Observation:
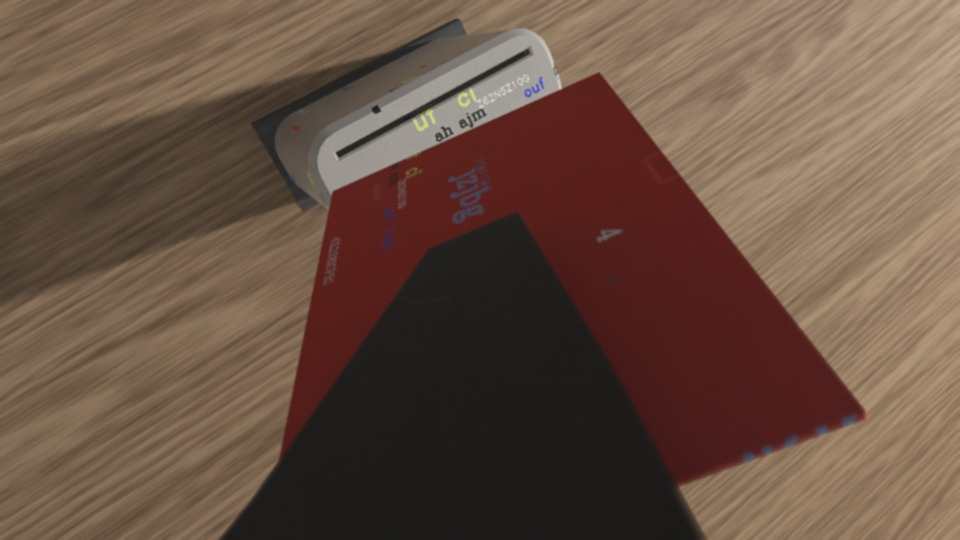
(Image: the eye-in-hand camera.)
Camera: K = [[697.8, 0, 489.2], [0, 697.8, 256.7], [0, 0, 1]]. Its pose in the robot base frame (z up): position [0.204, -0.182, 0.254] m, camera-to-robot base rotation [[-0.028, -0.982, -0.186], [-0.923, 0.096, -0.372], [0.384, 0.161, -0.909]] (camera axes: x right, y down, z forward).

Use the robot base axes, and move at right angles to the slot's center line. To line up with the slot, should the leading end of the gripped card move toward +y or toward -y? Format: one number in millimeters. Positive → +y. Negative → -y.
-10
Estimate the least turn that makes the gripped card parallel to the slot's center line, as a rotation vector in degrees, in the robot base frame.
[18, 17, 2]
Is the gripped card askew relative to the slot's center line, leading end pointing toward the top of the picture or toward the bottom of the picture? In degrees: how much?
Up, 20°
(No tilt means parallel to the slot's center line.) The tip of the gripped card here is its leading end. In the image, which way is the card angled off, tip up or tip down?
Tip up
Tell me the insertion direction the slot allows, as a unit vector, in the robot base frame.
[0.07, 0.03, -1.00]
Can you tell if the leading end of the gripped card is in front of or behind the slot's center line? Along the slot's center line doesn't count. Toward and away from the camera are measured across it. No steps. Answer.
In front
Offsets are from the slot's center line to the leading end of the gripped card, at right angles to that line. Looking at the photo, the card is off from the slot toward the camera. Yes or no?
Yes
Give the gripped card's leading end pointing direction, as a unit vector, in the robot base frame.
[0.36, -0.27, -0.89]
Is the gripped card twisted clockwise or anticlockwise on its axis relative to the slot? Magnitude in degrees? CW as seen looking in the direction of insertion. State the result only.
Anticlockwise, 2°
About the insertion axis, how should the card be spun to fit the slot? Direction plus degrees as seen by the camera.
CW 2°
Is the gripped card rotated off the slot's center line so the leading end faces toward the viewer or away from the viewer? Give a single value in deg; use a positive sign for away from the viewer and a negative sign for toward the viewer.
+16
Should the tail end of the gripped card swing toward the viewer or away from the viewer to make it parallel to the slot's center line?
Away
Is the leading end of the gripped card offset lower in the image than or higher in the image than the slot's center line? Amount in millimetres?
Lower, 6 mm
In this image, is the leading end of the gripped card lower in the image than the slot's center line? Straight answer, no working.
Yes
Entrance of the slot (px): (437, 101)
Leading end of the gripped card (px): (463, 134)
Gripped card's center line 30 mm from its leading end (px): (477, 210)
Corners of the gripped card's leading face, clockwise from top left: (339, 187), (591, 74), (593, 79), (341, 191)
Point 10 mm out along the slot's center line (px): (453, 102)
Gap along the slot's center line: 39 mm
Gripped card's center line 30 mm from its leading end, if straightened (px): (541, 149)
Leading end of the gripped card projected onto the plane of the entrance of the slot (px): (399, 122)
